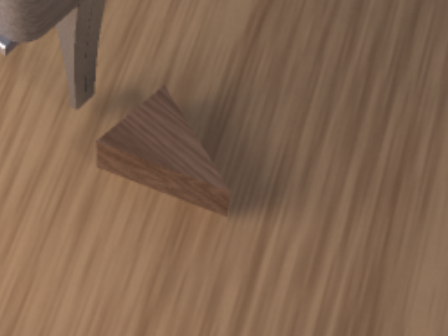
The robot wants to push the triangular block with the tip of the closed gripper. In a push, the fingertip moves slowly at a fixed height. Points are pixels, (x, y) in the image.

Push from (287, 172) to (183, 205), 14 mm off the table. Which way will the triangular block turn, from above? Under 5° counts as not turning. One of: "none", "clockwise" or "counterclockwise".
clockwise
